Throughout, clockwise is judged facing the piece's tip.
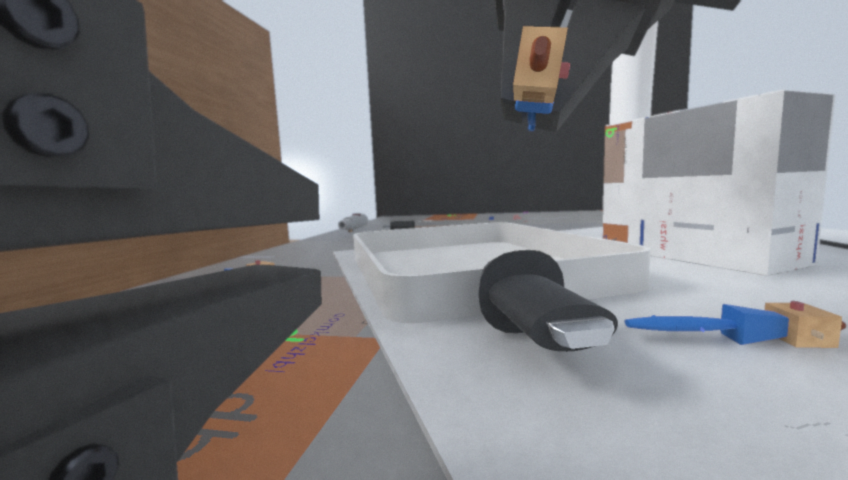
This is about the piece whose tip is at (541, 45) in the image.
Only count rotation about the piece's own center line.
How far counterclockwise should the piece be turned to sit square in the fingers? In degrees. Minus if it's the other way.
-10
